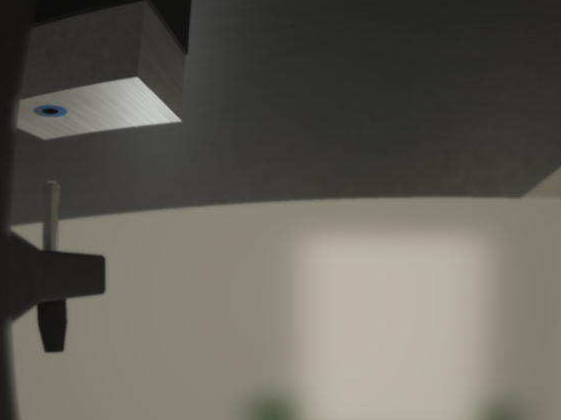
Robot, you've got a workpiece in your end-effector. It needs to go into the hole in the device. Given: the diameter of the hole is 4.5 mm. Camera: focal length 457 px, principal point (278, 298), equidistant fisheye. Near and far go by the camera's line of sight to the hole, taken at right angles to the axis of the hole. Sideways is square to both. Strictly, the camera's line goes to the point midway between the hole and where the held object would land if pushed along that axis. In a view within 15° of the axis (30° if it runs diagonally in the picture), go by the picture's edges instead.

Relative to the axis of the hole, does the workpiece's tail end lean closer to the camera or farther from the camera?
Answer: Closer
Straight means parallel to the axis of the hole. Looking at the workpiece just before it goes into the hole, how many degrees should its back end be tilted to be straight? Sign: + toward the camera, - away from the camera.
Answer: -4°
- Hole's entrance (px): (50, 111)
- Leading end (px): (51, 182)
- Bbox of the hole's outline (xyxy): [41, 108, 58, 114]
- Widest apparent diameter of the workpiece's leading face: 11 px
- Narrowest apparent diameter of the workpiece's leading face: 3 px
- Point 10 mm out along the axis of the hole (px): (46, 148)
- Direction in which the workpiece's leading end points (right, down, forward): [-0.05, -1.00, 0.00]
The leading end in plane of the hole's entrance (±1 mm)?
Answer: No
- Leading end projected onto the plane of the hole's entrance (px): (57, 112)
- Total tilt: 4 degrees
